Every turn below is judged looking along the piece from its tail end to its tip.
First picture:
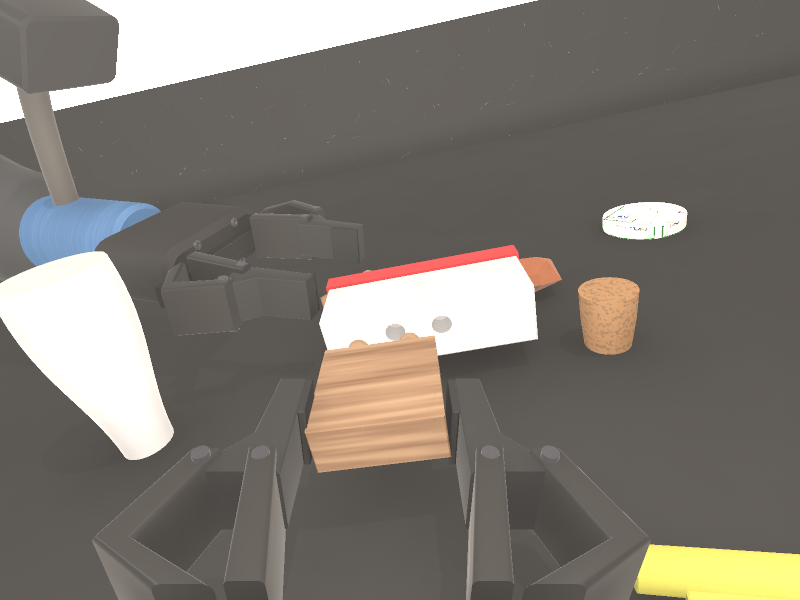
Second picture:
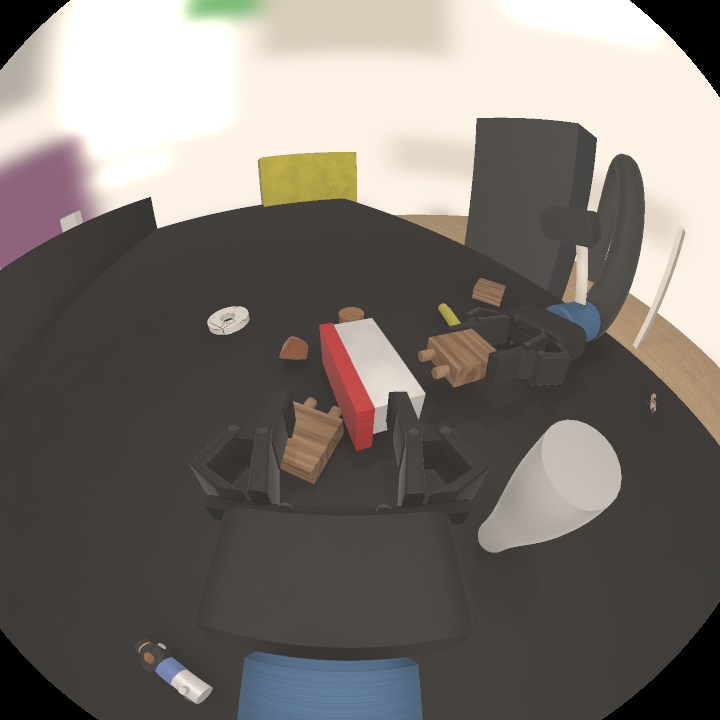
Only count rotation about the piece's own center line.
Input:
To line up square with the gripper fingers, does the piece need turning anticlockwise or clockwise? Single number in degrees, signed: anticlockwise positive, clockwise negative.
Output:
-9

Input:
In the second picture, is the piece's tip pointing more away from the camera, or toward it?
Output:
toward
